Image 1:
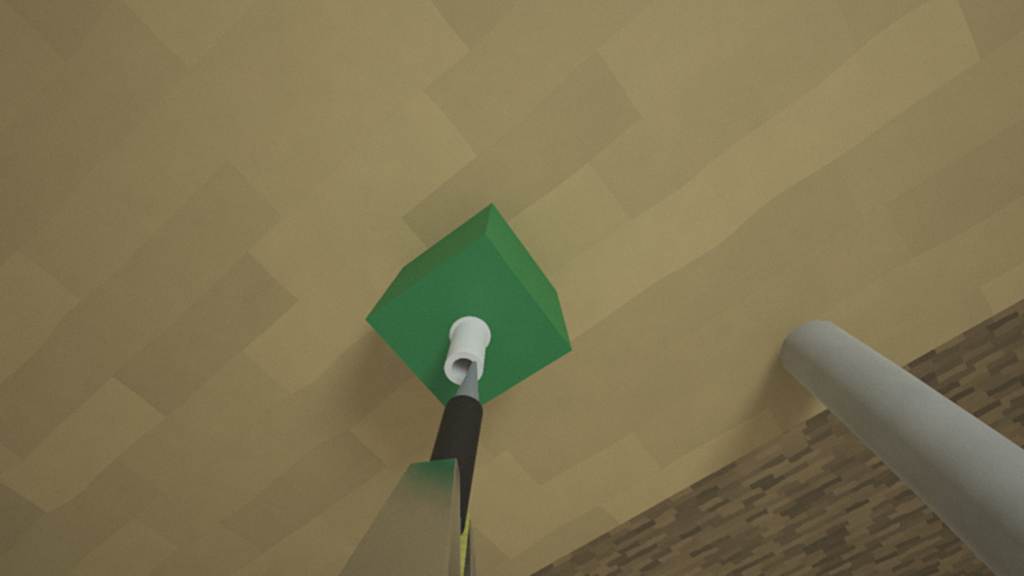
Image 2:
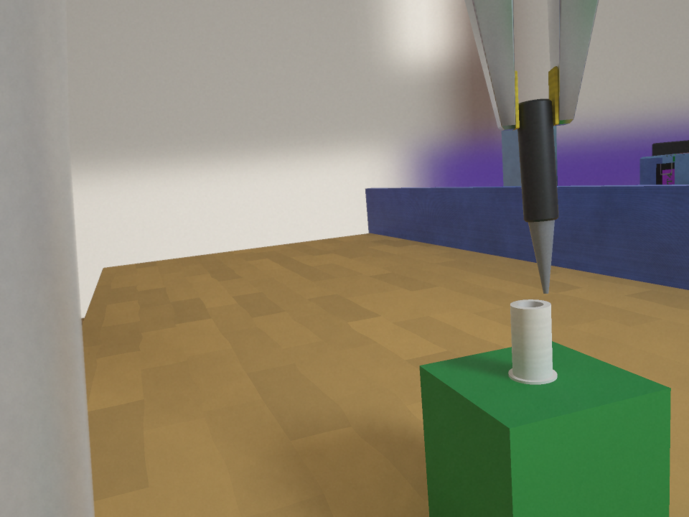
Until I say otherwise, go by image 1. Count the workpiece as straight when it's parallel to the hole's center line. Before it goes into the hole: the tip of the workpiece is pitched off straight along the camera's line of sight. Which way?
Toward the lens
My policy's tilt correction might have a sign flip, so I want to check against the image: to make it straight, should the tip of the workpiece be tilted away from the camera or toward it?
The tip should be tilted away from the camera.
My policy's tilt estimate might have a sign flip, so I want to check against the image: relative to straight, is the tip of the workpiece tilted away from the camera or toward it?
The tip is tilted toward the camera.
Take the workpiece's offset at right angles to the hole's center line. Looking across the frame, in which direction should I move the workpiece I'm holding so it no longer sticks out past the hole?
To the left.
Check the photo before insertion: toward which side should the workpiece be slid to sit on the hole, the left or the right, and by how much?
The left, 5 mm
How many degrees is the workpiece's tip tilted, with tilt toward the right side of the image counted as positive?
2°
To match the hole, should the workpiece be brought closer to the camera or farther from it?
Farther
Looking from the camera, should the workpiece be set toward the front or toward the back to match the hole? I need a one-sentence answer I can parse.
It should be set toward the back.
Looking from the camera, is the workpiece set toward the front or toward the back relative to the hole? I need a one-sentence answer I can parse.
It is set toward the front.
